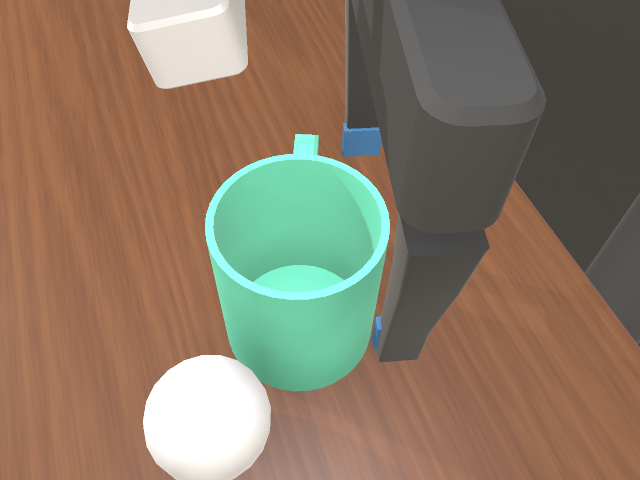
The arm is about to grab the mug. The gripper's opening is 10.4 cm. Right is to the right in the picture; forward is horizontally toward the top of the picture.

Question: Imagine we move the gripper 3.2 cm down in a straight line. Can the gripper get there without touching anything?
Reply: Yes
